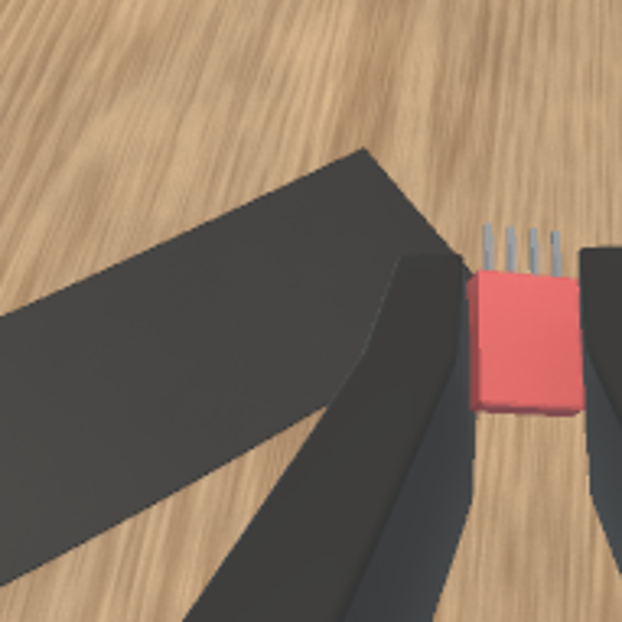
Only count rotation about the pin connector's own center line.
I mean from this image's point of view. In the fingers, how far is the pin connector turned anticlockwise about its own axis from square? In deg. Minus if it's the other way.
-22
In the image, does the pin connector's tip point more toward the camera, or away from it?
away
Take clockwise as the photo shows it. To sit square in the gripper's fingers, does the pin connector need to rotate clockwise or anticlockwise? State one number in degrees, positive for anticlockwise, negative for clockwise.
22
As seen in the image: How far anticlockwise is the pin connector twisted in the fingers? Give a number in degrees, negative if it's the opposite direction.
-22
